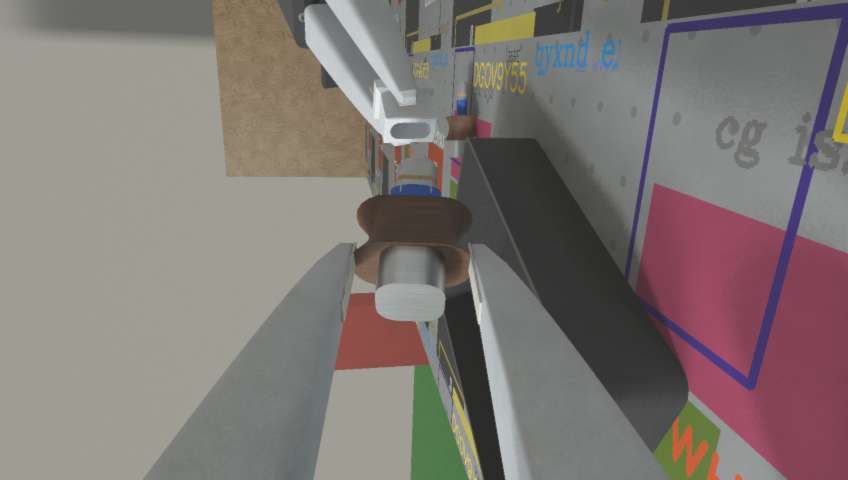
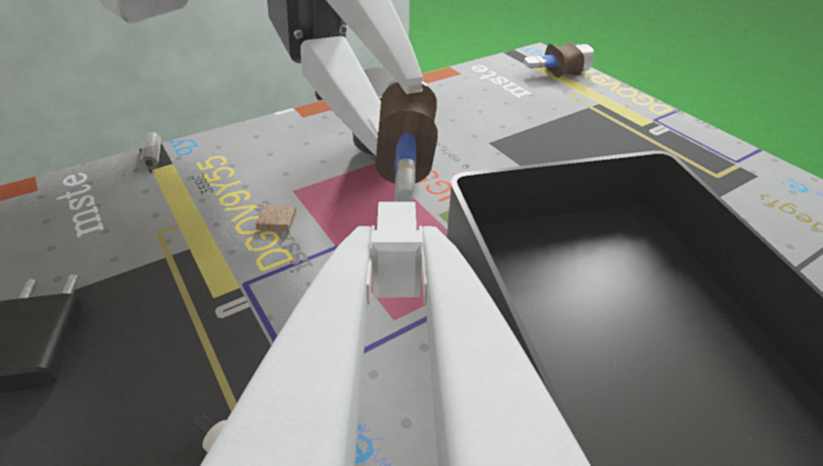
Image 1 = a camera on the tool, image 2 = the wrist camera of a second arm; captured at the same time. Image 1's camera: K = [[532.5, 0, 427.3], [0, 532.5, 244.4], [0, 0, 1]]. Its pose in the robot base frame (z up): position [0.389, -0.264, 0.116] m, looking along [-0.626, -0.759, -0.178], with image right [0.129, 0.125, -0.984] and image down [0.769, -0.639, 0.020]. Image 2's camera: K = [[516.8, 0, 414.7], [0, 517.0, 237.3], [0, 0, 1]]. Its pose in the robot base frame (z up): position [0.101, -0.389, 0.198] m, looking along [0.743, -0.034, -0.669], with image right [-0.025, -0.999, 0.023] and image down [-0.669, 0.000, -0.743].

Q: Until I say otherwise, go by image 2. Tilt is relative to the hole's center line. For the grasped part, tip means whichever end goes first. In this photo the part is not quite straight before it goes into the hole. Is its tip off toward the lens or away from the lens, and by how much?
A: Away from the lens, 12°

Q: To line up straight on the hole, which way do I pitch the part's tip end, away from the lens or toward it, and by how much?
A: Toward the lens, 12°

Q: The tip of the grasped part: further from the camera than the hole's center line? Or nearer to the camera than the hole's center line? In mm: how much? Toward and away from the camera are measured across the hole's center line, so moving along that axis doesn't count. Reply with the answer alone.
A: further, 0.2 mm

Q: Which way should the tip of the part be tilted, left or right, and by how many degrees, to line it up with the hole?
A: Right, 2 degrees

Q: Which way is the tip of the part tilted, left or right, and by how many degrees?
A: Left, 2 degrees

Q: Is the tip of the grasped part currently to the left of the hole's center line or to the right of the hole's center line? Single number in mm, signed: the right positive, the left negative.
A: 2.6

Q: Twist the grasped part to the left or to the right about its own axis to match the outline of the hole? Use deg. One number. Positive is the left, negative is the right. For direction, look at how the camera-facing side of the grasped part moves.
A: 6
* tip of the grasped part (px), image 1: x=417, y=163
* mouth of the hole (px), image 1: x=410, y=130
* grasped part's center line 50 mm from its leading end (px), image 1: x=411, y=278
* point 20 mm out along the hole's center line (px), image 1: x=420, y=167
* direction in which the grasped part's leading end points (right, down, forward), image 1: [0.02, -0.78, 0.62]
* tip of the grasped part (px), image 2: x=404, y=200
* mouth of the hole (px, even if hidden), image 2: x=396, y=225
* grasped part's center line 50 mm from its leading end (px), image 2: x=407, y=113
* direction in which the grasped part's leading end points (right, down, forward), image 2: [-0.01, 0.77, -0.63]
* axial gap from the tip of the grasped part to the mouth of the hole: 15.1 mm
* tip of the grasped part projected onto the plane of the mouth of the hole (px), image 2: x=404, y=226
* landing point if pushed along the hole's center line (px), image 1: x=410, y=136

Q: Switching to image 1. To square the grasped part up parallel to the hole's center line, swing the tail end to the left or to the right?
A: right

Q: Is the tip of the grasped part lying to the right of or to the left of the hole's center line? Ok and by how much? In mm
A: left, 0.6 mm
